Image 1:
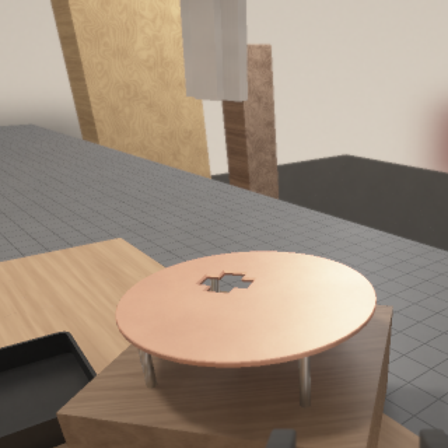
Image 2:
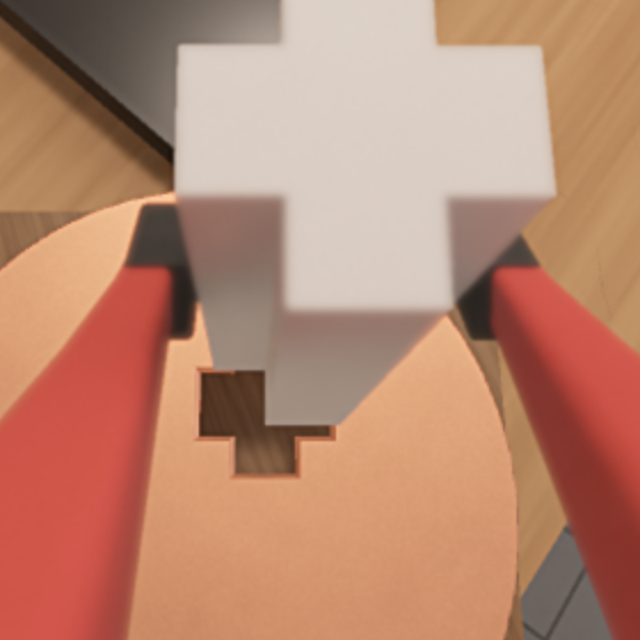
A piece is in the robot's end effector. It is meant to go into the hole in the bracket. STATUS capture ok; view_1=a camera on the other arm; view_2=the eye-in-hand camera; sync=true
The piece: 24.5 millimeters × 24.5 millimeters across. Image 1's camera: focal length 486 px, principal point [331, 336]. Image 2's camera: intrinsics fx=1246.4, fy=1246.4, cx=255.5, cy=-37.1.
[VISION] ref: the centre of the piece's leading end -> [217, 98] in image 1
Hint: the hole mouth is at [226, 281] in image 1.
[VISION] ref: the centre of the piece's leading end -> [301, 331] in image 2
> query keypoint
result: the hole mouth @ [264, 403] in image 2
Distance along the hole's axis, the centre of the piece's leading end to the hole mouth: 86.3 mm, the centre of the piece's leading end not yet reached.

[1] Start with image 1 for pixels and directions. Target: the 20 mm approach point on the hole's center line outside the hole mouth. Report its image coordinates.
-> [221, 244]

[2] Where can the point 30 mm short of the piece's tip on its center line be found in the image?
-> [214, 17]

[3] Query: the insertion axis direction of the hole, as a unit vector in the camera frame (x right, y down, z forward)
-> [0.00, 0.87, 0.49]

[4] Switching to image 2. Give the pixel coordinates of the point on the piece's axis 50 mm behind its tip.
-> [321, 264]

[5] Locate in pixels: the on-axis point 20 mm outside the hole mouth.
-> [265, 386]

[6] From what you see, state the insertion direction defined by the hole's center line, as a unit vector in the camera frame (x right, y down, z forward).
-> [0.00, 0.47, 0.88]

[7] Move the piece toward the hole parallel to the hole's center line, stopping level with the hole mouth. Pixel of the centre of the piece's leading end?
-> [287, 422]

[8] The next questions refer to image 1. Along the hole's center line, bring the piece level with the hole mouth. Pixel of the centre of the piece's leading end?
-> [235, 278]

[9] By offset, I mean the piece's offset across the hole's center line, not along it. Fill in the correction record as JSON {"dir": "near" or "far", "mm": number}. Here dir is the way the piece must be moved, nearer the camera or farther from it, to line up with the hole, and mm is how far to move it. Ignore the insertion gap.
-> {"dir": "near", "mm": 2.7}

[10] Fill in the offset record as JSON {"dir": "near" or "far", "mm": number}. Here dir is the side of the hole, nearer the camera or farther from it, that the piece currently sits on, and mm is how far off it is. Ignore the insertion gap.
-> {"dir": "far", "mm": 2.7}

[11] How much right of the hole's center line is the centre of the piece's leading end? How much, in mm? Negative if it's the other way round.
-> 5.1

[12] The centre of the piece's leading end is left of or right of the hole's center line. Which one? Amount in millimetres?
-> right, 5.1 mm

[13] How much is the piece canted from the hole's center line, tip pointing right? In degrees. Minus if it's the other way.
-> -3.7

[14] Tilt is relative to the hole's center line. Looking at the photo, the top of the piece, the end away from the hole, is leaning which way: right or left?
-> right

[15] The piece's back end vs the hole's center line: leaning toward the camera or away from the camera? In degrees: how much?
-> toward, 1.3°

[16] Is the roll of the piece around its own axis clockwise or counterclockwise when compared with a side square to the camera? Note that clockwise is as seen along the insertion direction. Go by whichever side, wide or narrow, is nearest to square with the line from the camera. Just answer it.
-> clockwise

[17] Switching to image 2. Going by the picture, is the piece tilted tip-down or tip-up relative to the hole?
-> tip-up
